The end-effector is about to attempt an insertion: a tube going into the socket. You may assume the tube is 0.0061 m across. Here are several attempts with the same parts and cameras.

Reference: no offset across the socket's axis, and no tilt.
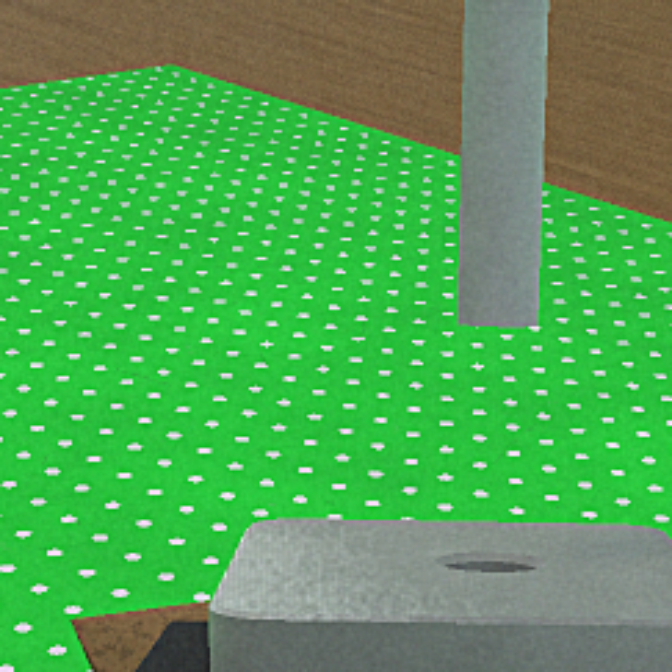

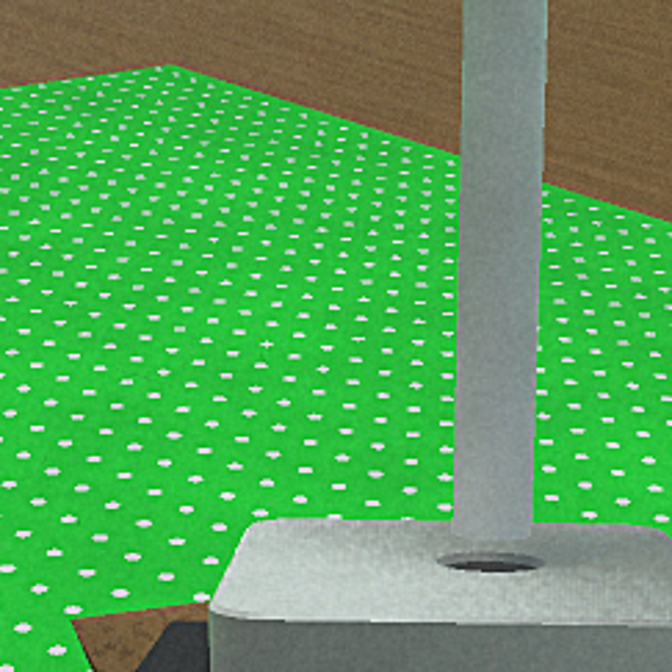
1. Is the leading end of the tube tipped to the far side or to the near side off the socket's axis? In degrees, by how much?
0°
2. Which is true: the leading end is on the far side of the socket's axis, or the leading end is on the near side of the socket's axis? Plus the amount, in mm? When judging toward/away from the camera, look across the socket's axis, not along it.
0.0 mm
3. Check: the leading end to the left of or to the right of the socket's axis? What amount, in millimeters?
0.0 mm
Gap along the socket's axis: 2.2 mm

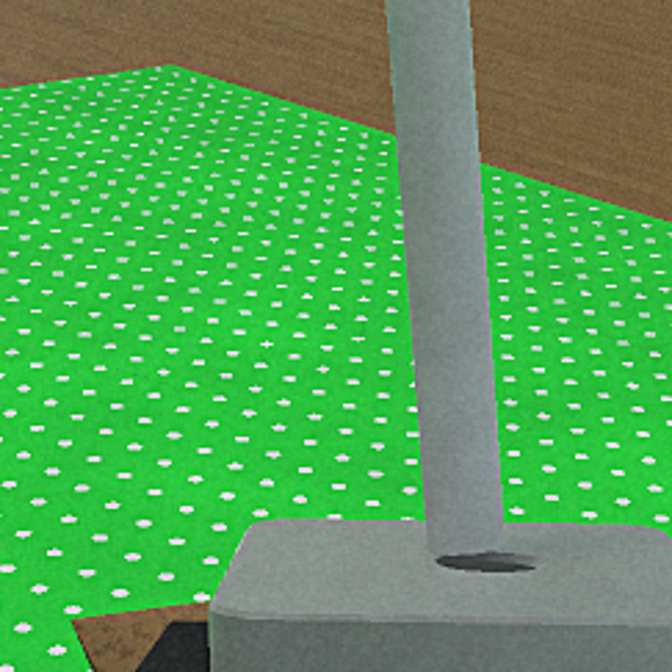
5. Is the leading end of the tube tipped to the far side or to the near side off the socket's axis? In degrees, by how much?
Far side, 1°
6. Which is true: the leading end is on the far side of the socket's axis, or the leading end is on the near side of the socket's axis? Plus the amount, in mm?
Far side, 2.1 mm
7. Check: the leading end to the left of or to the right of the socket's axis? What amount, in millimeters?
Left, 1.9 mm
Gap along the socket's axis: 0.7 mm

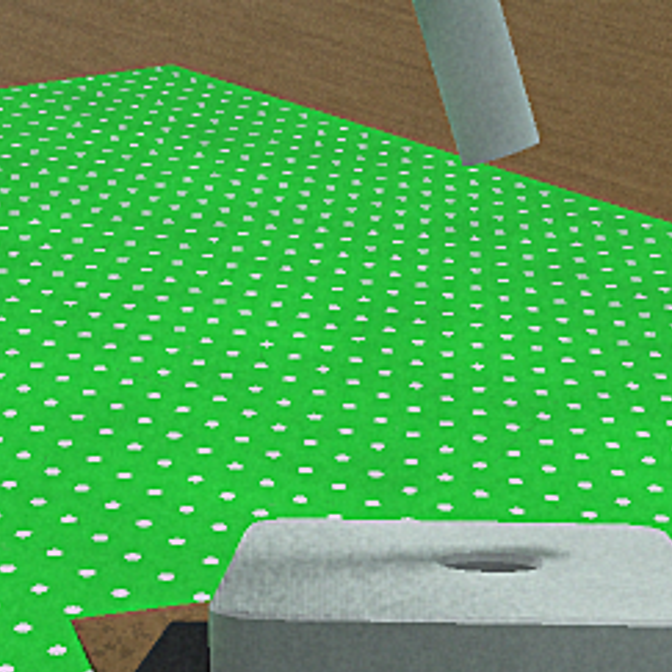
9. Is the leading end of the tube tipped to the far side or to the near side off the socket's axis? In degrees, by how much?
Far side, 8°
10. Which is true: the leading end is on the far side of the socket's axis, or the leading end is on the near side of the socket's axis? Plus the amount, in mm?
Far side, 3.5 mm
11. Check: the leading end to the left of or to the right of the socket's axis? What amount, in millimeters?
Left, 0.1 mm
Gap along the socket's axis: 30.5 mm

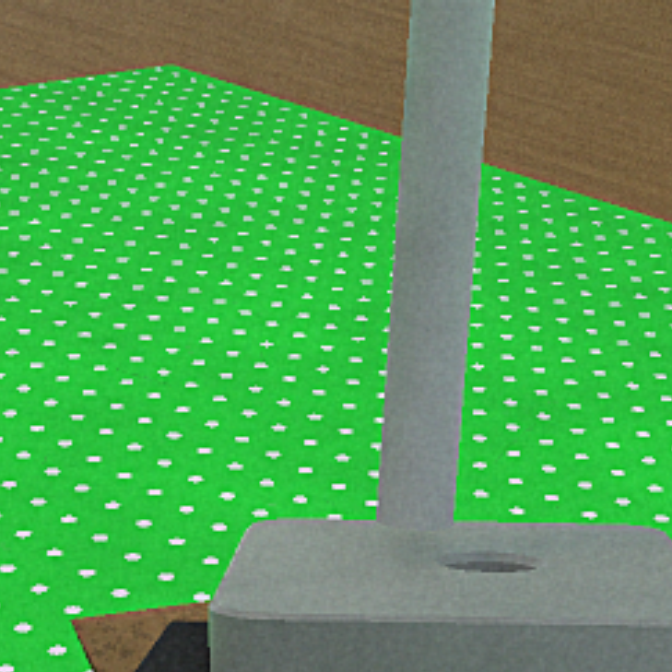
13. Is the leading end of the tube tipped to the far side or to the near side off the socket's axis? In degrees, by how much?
Far side, 2°
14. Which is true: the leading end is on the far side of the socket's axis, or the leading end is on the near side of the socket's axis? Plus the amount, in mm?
Far side, 3.1 mm
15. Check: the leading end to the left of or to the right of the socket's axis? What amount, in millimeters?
Left, 6.0 mm
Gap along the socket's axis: 2.5 mm

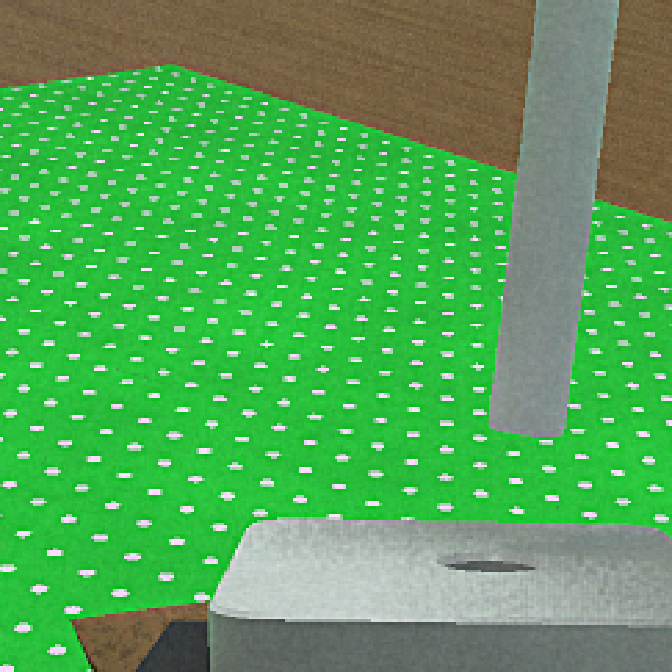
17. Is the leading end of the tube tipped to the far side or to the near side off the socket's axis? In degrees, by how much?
Far side, 4°
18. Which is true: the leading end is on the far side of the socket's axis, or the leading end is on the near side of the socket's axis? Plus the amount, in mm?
Far side, 6.5 mm
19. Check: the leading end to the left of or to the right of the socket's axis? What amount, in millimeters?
Right, 2.4 mm
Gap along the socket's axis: 9.6 mm
